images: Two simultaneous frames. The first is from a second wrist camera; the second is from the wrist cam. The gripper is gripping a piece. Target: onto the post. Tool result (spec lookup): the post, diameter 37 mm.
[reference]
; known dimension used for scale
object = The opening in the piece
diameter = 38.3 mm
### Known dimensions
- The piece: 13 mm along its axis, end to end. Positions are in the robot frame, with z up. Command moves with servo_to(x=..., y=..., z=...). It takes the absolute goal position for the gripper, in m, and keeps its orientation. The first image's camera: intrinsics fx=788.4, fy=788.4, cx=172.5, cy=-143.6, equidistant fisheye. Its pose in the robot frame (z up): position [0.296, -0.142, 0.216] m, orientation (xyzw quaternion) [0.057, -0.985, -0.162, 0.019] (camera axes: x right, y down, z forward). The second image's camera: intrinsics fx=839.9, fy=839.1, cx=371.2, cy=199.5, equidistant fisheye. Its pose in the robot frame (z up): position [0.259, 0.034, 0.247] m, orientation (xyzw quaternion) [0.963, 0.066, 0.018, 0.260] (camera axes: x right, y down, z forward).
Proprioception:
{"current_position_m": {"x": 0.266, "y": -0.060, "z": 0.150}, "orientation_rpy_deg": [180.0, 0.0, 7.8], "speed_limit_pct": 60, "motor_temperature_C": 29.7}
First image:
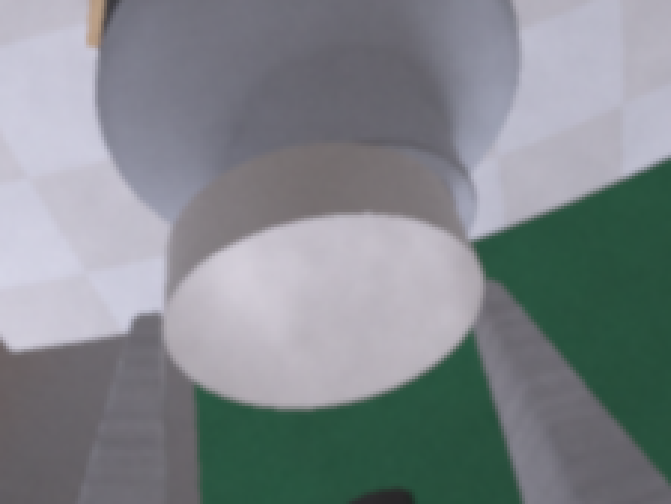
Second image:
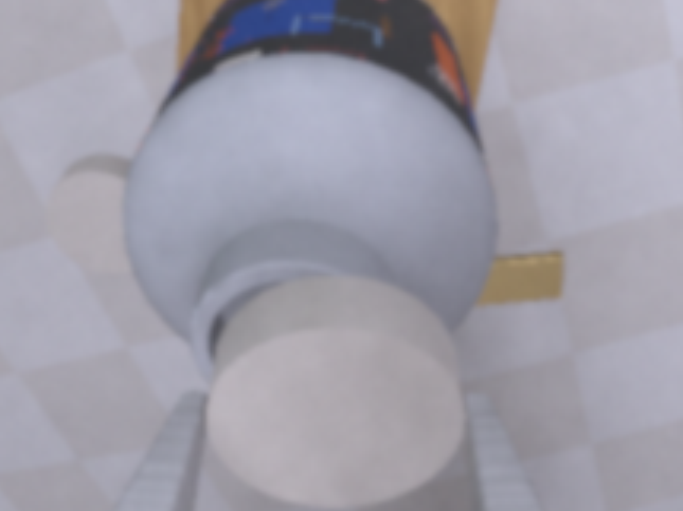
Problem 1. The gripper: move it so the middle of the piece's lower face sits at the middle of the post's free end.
servo_to(x=0.259, y=-0.059, z=0.147)
